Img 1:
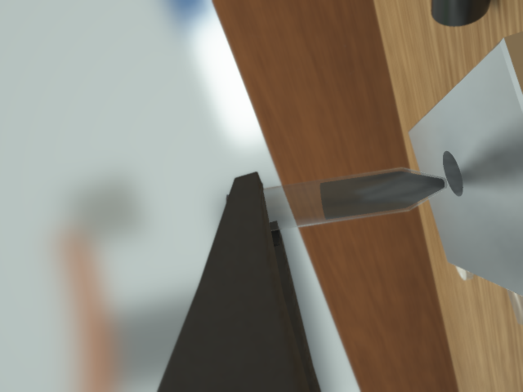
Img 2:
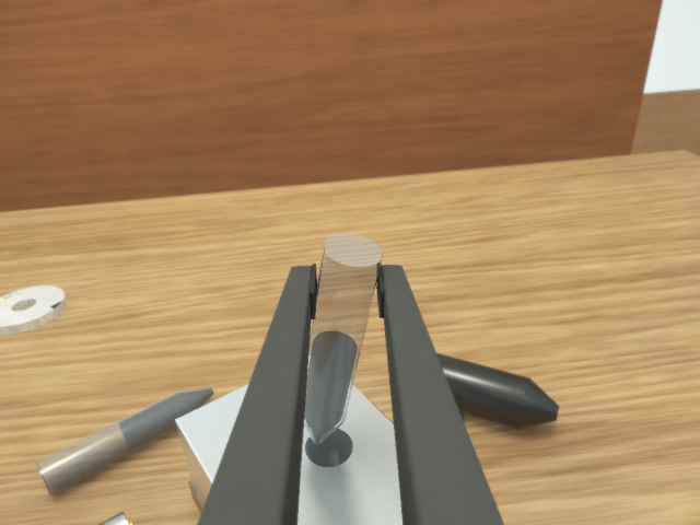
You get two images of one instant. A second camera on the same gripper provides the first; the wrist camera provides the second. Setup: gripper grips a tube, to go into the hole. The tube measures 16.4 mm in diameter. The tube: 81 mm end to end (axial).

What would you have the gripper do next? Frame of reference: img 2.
Tilt the tube's rear end 9.2° left and 2.1° away from the camera, pivoting on its leading end. Shift the tube 4.0 mm right and 1.6 mm towards the camera. Then guide it straight in.
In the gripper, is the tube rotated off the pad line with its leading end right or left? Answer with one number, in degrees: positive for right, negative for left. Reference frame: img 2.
-9.3
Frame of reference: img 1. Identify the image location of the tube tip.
(444, 183)
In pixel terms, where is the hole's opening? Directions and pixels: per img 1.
(452, 173)
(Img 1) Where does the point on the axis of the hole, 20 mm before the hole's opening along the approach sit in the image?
(396, 188)
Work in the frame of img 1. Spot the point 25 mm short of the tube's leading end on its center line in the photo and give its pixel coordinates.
(377, 193)
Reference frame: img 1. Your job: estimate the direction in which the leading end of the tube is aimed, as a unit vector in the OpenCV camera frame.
[0.99, -0.15, -0.05]
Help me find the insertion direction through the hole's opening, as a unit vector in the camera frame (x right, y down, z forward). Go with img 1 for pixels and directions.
[0.95, -0.27, -0.16]
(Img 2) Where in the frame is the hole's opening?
(329, 446)
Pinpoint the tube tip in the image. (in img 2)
(317, 439)
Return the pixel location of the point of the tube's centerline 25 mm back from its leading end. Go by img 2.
(326, 390)
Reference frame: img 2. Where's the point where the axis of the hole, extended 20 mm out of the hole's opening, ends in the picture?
(327, 407)
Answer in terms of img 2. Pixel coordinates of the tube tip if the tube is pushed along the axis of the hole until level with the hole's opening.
(317, 443)
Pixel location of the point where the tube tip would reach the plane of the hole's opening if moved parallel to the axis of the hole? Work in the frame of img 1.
(451, 181)
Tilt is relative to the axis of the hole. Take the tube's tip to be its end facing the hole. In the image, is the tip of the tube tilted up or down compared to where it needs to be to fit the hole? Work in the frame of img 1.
down
